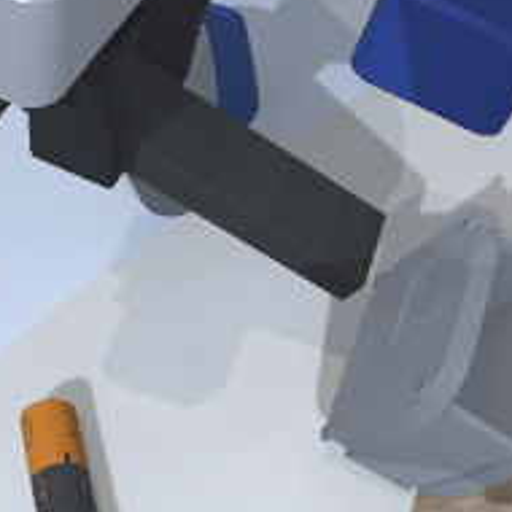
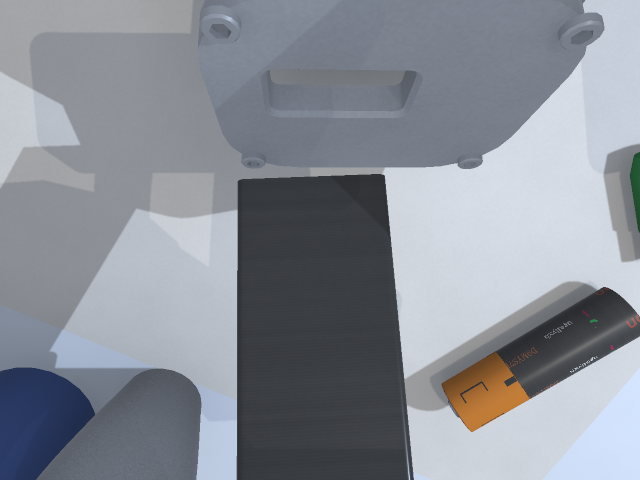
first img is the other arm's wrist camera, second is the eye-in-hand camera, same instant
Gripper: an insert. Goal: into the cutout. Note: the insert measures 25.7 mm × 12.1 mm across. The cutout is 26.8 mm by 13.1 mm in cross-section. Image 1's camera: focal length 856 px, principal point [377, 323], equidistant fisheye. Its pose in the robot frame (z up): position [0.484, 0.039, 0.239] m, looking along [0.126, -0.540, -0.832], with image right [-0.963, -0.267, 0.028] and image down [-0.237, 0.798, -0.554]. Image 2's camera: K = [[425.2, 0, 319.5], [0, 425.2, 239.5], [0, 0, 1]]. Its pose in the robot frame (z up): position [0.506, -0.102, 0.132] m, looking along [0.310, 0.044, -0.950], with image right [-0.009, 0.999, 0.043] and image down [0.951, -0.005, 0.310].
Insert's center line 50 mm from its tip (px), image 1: [208, 160]
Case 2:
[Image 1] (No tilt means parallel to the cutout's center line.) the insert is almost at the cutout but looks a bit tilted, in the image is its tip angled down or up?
its tip is angled up.
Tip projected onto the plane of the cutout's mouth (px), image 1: [413, 290]
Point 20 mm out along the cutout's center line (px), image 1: [358, 262]
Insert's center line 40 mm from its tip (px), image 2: [322, 422]
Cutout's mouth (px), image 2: [339, 96]
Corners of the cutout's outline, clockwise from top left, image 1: [414, 272], [441, 254], [418, 332], [390, 348]
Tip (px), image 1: [364, 257]
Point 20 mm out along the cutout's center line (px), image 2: [343, 195]
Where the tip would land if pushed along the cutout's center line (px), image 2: [310, 106]
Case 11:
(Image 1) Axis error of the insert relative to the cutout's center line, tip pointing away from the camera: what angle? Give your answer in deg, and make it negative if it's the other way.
1
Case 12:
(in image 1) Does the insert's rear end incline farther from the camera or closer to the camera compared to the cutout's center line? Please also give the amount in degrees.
Closer, 1°
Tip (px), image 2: [311, 189]
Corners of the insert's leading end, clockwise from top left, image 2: [236, 179], [386, 173], [376, 198], [246, 203]
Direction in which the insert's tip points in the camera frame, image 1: [0.80, 0.48, 0.37]
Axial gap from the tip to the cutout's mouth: 17 mm
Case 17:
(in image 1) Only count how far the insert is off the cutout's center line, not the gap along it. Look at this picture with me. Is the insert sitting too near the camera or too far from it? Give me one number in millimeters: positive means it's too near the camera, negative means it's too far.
-6 mm
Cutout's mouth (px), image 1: [416, 300]
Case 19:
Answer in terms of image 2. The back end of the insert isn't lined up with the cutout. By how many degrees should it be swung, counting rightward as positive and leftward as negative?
-2°
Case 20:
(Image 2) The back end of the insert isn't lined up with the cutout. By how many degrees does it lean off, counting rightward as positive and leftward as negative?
+2°
